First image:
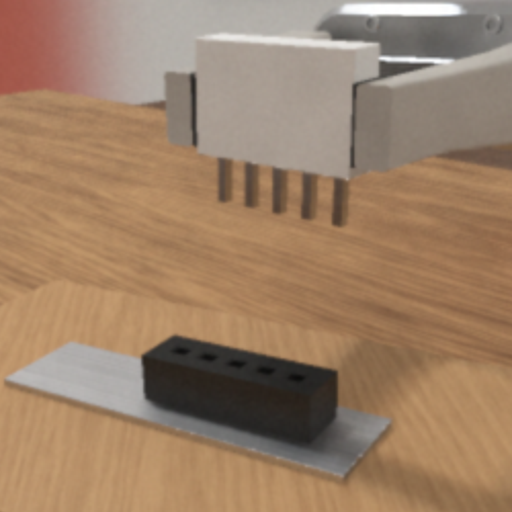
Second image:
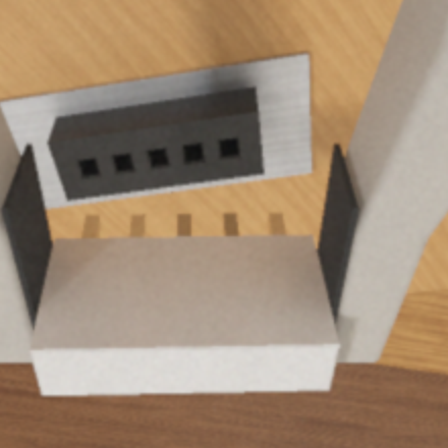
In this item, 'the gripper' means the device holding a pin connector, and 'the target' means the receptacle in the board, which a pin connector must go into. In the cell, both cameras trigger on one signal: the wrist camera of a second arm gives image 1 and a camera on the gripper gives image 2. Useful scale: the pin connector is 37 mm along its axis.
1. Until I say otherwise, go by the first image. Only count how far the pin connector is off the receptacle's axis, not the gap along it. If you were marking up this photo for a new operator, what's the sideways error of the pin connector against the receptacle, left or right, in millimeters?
Right, 10.5 mm
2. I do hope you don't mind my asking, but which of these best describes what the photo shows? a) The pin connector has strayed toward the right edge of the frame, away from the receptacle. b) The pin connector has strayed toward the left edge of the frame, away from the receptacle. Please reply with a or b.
a
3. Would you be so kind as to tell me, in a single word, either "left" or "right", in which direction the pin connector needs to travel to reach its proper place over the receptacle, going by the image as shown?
left
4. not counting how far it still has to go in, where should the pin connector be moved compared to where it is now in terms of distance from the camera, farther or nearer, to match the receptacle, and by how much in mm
nearer, 2.3 mm
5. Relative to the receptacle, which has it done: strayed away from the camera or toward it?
away
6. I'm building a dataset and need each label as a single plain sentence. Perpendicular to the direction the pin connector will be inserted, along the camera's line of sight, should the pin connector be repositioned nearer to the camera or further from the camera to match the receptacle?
It should be repositioned nearer to the camera.
